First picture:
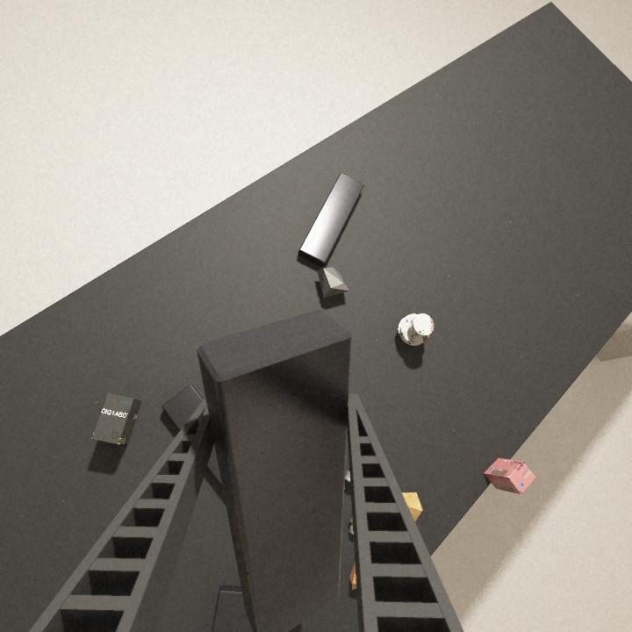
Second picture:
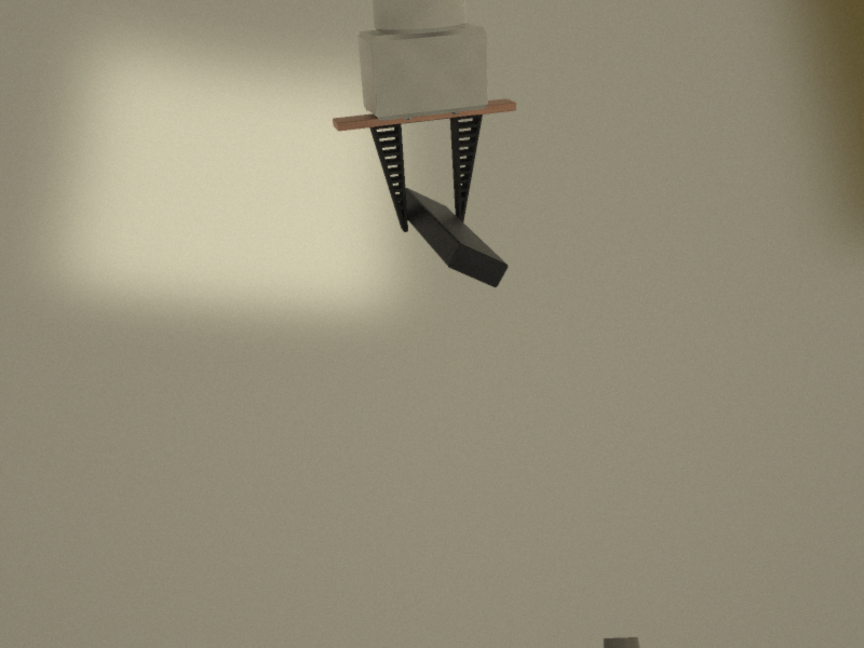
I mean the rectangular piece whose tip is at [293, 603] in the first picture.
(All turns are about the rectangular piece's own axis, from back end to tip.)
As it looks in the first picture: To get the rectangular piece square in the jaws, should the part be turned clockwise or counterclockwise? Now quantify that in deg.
clockwise, 32 degrees

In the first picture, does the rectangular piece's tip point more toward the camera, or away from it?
away
